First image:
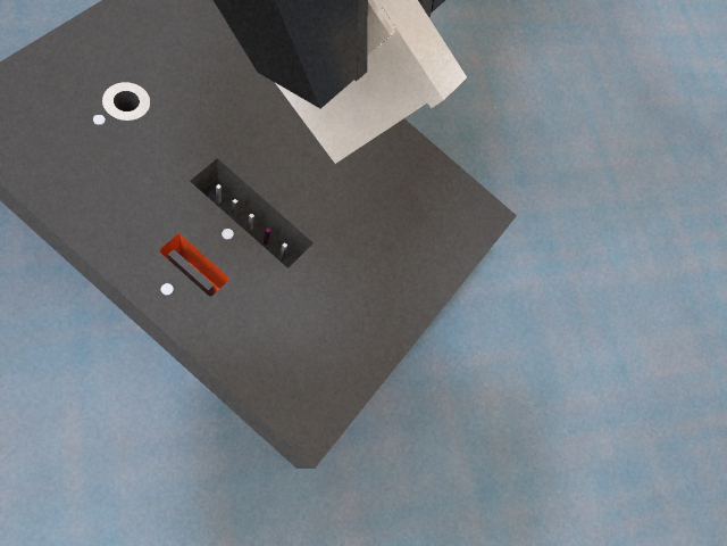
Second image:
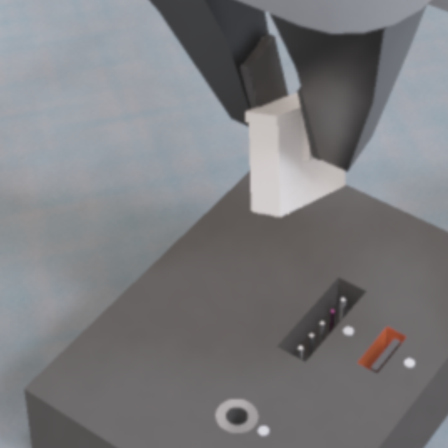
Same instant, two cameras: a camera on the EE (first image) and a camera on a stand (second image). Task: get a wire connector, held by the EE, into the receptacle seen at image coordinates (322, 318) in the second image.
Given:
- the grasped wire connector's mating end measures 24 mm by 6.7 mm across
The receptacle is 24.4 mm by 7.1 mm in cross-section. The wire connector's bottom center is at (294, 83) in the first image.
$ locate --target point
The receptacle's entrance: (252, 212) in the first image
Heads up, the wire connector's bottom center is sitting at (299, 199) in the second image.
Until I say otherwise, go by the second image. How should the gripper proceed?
Tilt the wire connector's top 4° right and 26° towards the camera, pivoting on its bottom. Move the wire connector 6.1 mm right and 2.8 mm towards the camera. Then guide it straight in.

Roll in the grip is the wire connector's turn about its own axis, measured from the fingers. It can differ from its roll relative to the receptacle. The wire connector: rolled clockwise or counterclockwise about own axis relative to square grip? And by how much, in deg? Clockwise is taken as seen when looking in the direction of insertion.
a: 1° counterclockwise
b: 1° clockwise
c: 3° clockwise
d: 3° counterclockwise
c
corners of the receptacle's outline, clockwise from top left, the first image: (189, 181), (217, 158), (313, 243), (288, 268)
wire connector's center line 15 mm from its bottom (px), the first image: (363, 20)
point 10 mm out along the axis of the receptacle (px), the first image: (255, 187)
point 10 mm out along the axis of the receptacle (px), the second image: (324, 285)
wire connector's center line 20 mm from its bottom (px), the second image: (297, 102)
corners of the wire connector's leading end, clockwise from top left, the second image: (251, 212), (317, 182), (345, 186), (280, 217)
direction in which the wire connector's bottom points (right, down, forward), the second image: [0.05, 0.98, 0.20]
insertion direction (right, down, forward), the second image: [0.04, 0.79, 0.61]
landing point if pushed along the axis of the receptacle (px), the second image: (294, 306)
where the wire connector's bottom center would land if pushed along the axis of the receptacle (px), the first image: (274, 187)
